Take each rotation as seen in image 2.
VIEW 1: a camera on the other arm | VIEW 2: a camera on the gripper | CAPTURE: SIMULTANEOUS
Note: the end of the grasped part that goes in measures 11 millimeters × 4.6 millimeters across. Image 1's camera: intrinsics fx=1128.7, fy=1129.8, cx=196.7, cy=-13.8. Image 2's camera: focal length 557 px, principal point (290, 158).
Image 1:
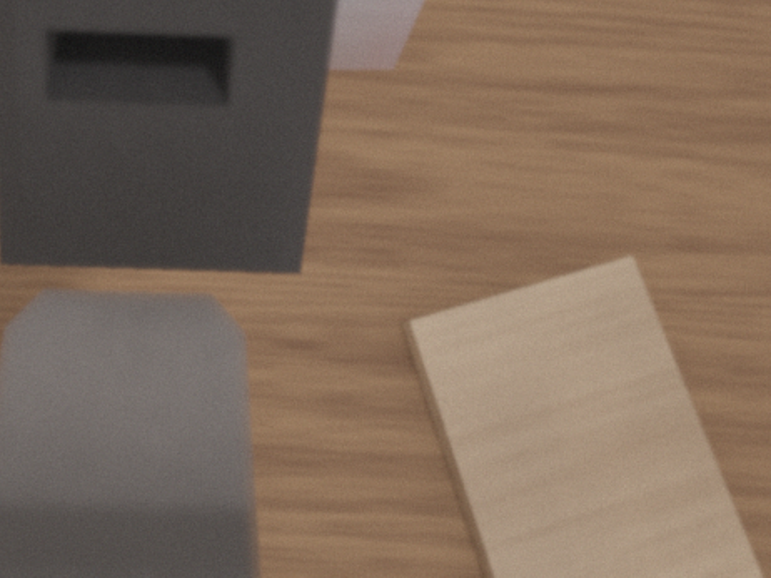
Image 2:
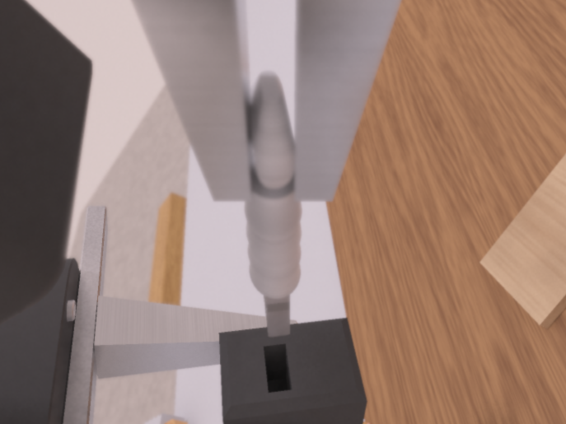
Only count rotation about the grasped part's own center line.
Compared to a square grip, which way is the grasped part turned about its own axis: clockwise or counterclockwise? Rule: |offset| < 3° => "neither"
Counterclockwise
